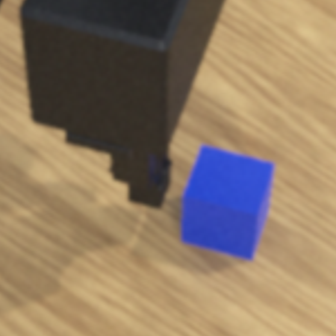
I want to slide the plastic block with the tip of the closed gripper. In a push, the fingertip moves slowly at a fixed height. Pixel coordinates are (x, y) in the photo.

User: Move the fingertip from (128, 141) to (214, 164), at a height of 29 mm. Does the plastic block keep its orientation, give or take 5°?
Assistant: No.
